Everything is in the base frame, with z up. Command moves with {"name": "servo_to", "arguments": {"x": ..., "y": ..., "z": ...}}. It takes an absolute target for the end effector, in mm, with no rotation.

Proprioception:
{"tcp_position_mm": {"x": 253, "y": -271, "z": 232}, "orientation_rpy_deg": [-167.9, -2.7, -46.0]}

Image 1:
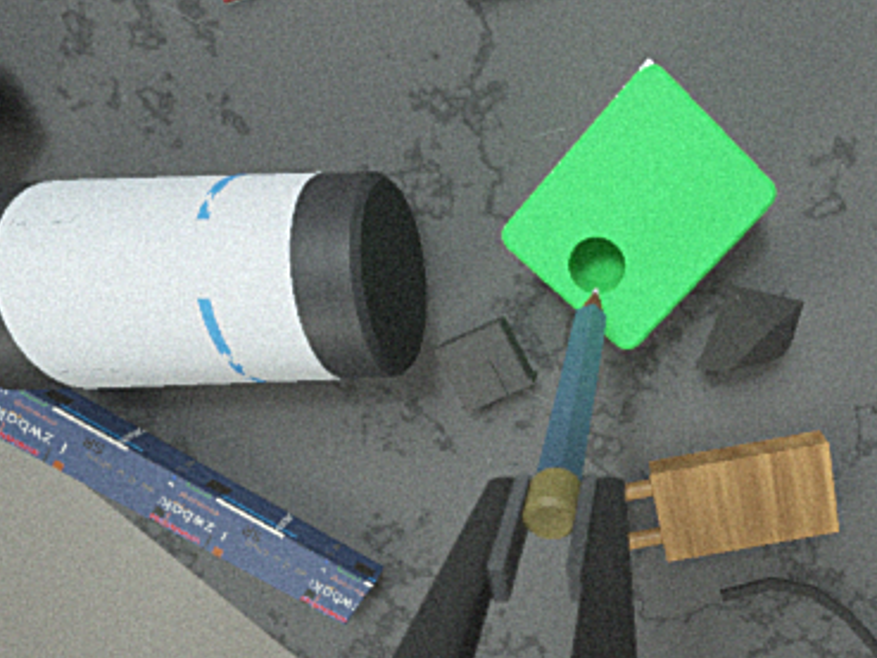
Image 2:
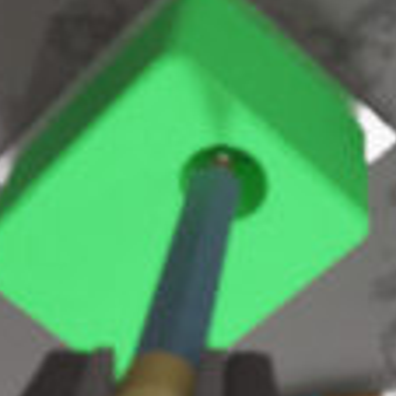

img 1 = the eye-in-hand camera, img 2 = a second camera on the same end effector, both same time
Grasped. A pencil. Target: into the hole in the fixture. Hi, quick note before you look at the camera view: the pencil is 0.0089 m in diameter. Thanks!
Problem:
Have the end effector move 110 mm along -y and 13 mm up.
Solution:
{"name": "servo_to", "arguments": {"x": 253, "y": -381, "z": 245}}
